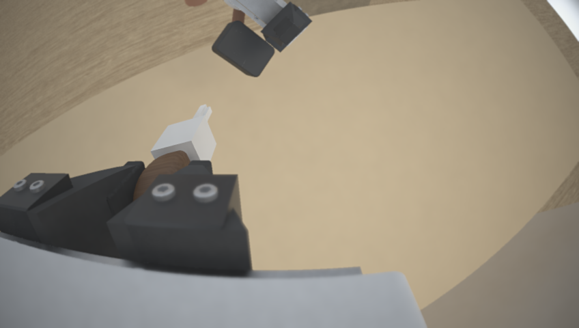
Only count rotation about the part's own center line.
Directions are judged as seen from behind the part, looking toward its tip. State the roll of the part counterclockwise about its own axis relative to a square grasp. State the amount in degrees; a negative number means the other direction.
13

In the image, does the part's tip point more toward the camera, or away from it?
away
